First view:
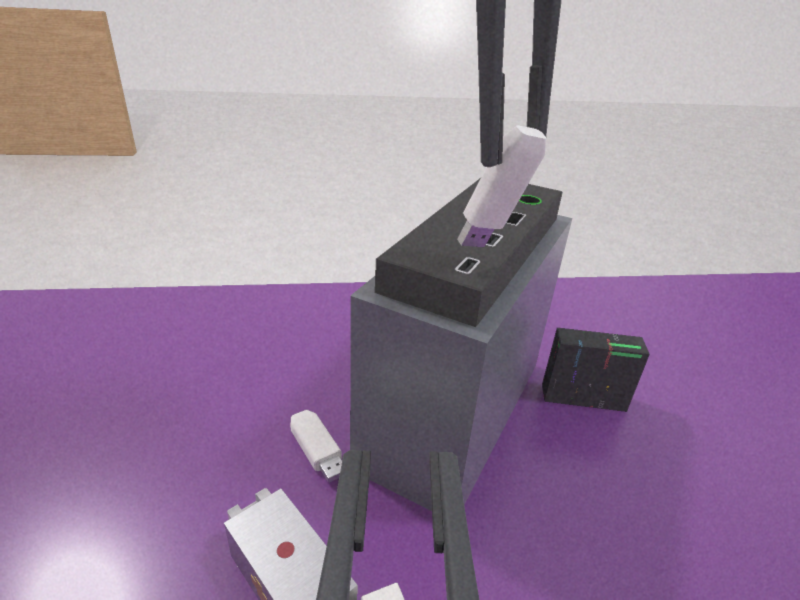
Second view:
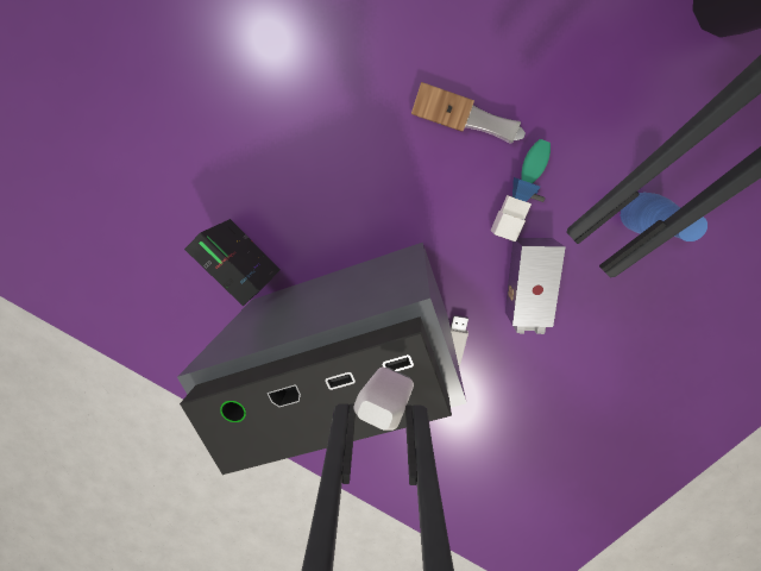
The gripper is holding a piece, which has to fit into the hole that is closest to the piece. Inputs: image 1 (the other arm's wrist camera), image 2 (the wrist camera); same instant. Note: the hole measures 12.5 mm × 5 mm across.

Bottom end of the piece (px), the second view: (397, 376)
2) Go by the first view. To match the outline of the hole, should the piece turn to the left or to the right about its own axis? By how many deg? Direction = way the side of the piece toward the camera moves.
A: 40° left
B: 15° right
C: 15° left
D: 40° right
D
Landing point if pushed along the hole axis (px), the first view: (467, 265)
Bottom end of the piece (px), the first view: (470, 243)
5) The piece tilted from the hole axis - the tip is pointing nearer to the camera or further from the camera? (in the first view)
Further
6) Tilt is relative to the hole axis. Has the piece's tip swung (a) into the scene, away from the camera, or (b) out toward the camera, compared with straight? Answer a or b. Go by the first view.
a
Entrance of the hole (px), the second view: (397, 364)
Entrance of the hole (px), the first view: (467, 265)
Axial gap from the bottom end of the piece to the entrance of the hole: 1.06 cm
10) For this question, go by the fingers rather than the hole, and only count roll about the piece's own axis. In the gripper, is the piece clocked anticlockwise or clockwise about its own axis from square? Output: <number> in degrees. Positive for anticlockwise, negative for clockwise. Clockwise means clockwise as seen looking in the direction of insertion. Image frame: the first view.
-21
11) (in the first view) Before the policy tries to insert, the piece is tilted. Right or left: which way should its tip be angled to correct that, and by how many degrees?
Right, 18 degrees
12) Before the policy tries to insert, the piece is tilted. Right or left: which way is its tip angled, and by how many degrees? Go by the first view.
Left, 18 degrees
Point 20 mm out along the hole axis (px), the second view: (396, 387)
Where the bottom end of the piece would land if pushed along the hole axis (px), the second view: (397, 364)
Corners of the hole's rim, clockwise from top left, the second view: (384, 363), (408, 356), (411, 365), (387, 372)
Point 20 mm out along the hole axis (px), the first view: (473, 223)
